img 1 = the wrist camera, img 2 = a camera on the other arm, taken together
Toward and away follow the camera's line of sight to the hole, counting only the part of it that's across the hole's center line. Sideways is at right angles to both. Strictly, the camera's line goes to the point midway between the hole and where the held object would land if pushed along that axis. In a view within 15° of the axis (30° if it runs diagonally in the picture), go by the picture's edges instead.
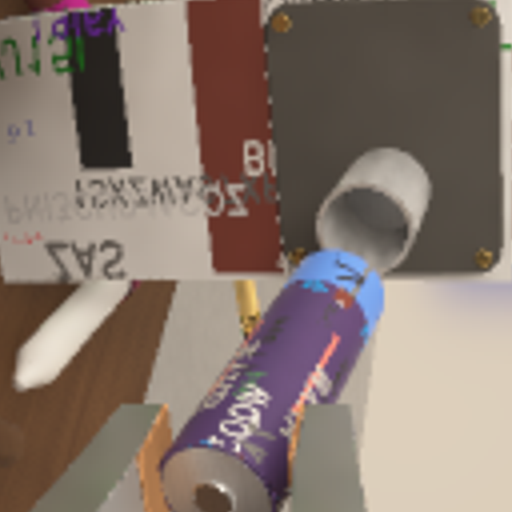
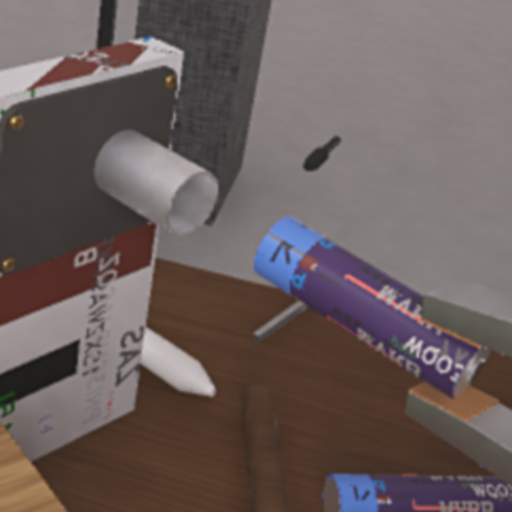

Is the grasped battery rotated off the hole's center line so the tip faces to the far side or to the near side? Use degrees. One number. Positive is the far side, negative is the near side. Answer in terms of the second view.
-7.8

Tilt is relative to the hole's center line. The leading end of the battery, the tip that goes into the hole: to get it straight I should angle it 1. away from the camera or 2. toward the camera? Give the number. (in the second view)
1

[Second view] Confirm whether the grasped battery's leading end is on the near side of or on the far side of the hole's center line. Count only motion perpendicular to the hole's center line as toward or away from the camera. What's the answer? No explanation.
far side

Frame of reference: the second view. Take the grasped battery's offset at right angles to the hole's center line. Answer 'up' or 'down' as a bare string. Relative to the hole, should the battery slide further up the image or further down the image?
down

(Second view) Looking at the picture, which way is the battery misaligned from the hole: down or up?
Up

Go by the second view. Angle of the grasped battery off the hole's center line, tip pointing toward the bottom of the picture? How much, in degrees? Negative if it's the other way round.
-1.1

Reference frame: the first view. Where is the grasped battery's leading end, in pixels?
[338, 293]

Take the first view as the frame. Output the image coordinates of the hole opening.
[364, 230]

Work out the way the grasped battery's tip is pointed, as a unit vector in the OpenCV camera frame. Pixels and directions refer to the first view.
[0.22, -0.55, 0.81]

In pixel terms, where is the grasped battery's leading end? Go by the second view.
[273, 245]

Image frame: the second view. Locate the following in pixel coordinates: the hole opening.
[192, 204]

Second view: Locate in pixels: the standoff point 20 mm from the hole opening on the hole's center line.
[236, 230]

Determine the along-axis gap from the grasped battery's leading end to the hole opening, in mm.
32.7 mm

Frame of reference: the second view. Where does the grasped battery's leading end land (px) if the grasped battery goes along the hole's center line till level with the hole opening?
[200, 201]

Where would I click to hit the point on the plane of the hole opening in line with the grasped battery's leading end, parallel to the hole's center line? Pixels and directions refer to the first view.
[364, 244]

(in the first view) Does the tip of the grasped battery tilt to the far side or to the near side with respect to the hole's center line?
near side

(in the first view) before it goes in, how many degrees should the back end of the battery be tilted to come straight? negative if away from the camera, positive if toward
+7.6°
